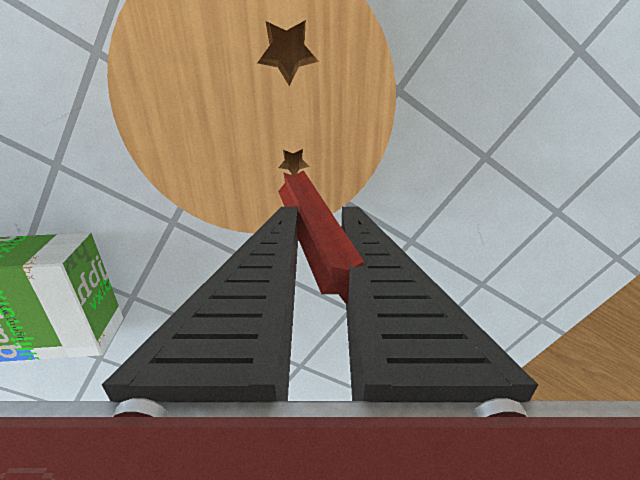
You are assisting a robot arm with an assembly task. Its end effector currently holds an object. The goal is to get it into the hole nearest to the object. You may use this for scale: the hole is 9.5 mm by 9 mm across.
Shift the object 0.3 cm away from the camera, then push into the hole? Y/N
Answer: No. That move goes the wrong way. Tilt the object's rear end 11° left, pivoting on its tip. Shift the object 0.3 cm toward the camera. Then push it straight in.
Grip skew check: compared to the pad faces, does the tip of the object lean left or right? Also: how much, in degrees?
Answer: 14° left
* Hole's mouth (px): [293, 162]
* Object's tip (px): [294, 184]
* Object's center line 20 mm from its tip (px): [310, 215]
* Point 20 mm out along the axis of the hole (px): [293, 188]
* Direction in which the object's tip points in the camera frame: [-0.25, -0.47, 0.85]
